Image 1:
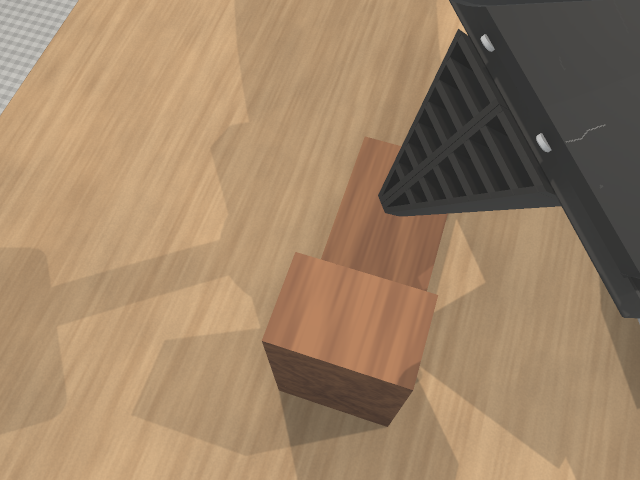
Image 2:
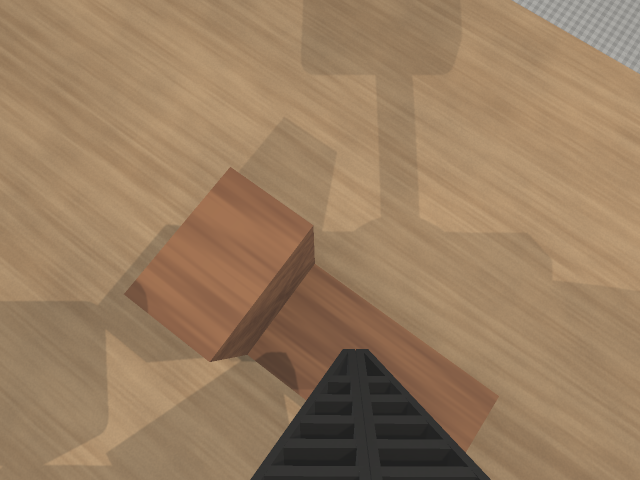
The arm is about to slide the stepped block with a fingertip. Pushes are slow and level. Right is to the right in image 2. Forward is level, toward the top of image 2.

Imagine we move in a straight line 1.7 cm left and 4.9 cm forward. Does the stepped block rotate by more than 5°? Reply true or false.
true

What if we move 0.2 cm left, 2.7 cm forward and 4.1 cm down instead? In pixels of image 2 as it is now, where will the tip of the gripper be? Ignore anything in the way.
(338, 282)

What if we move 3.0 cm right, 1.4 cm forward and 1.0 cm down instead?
(449, 312)

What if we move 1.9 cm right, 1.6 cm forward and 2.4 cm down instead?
(404, 308)

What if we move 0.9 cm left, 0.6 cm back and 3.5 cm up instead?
(323, 401)

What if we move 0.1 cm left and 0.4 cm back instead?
(351, 376)

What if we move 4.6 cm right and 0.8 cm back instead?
(528, 389)
